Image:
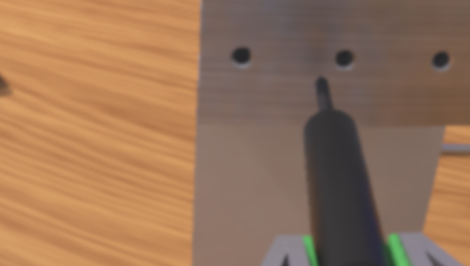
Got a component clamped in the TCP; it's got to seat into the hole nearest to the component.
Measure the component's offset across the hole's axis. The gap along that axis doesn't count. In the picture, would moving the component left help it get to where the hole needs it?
No
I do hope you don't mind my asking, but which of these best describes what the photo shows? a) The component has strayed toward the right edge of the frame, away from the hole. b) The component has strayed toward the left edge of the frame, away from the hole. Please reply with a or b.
b
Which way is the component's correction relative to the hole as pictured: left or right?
Right
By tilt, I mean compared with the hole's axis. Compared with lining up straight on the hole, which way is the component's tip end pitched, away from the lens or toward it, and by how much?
Away from the lens, 8°
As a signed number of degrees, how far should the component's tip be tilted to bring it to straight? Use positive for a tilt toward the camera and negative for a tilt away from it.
+8°
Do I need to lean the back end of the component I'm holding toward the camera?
No.
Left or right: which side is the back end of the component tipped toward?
Left
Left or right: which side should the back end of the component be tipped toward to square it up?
Right
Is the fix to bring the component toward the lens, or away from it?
Toward the lens, 1.1 mm.
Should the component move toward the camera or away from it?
toward
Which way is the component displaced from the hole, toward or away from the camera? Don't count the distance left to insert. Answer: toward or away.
away
